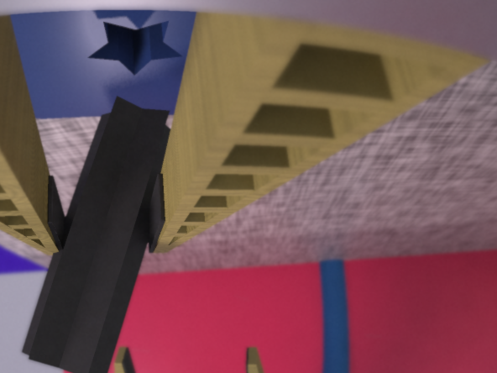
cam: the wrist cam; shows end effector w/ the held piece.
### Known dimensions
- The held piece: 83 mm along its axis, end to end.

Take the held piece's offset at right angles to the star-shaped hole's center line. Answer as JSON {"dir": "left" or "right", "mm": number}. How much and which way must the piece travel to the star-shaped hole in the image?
{"dir": "left", "mm": 1}
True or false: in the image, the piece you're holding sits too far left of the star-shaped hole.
False
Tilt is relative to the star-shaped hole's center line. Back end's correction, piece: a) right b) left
a
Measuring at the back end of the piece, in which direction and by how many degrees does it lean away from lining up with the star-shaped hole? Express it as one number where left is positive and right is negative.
+19°
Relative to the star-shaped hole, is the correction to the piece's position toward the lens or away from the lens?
Toward the lens
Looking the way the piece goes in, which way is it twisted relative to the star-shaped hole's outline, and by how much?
Clockwise, 2°
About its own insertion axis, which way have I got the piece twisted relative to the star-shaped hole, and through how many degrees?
Clockwise, through 2 degrees.
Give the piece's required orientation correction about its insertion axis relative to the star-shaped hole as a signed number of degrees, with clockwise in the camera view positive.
-2°
